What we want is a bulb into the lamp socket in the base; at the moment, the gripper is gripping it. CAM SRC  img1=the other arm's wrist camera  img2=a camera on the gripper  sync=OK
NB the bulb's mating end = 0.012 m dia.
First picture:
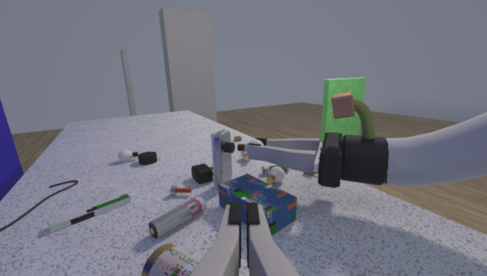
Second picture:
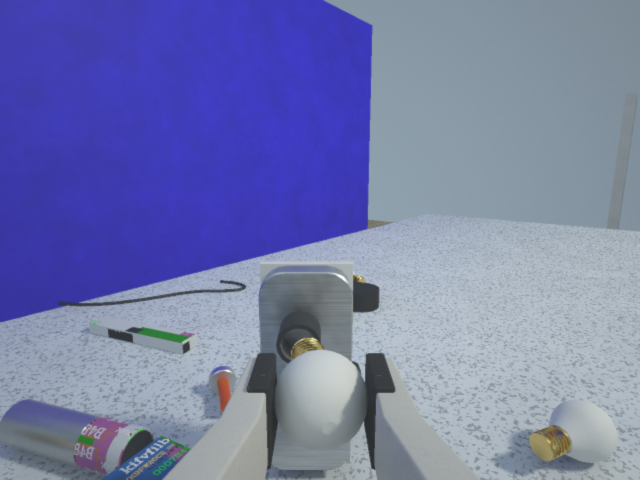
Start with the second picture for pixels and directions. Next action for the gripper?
Tilt the bulb's back end 10 degrees left, pivoting on its leading end. Shift the bulb 3 mm left and 1 mm farther from the camera. Then slide it straight in.
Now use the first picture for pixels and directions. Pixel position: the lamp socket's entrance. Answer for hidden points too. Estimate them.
(232, 147)
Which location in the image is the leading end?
(237, 147)
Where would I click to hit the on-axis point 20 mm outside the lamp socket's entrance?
(245, 149)
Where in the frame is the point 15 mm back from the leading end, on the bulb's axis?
(247, 147)
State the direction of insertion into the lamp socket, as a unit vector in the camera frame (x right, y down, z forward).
[-0.93, -0.08, 0.37]
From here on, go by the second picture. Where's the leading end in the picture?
(307, 352)
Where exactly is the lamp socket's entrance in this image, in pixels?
(298, 345)
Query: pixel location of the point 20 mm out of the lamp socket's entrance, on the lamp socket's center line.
(295, 374)
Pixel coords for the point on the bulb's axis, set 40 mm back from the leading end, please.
(329, 427)
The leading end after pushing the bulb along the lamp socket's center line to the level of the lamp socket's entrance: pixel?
(307, 344)
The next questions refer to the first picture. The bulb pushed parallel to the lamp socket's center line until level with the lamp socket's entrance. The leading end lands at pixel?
(233, 146)
